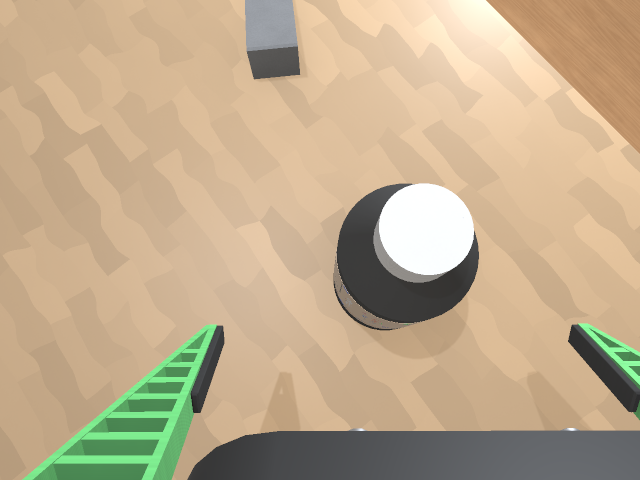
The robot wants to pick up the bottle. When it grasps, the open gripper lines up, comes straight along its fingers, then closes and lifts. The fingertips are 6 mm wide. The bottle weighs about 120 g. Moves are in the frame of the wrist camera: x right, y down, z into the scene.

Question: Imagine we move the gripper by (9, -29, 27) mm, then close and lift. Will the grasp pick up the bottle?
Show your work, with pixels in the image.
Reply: Open fingertips: (264, 238) and (553, 237)
Their height above the table: 69 mm
Way in: clear.
The fingers overlap it by 37 mm from their tips.
Width at the pads: 50 mm
Once gripped, the pads press on it head-on.
Weight: about 120 g
Center of mass: (396, 264)
The pads can hold that.
Answer: Yes.

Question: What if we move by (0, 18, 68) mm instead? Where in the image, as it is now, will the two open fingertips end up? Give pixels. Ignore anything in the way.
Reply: (255, 343) and (488, 342)

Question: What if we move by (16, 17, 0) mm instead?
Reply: (277, 387) and (622, 386)

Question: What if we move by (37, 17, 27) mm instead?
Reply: (340, 365) and (630, 364)

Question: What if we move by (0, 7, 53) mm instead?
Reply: (250, 325) and (501, 324)

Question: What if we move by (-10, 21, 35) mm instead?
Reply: (216, 369) and (493, 369)

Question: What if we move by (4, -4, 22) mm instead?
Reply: (248, 309) and (546, 308)

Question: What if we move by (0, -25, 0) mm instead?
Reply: (224, 252) and (569, 251)
